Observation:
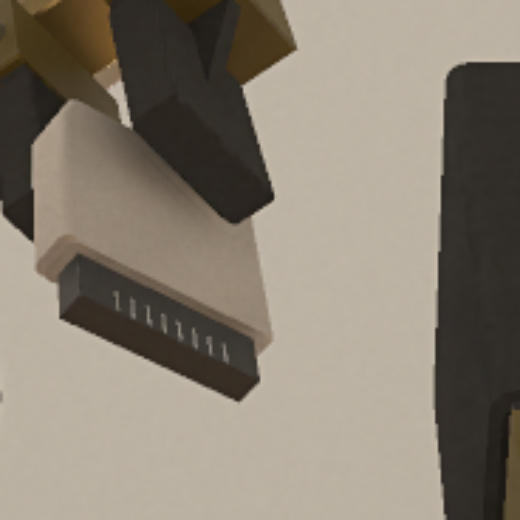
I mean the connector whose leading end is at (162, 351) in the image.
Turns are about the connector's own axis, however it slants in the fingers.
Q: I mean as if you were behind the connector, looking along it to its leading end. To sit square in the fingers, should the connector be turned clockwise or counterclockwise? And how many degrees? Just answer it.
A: 18 degrees counterclockwise
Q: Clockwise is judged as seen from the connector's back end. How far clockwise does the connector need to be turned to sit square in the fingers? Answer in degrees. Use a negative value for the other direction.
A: -18
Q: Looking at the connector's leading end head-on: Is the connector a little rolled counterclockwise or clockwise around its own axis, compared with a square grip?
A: Counterclockwise
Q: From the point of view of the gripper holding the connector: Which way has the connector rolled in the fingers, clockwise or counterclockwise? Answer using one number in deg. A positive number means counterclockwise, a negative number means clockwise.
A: -18
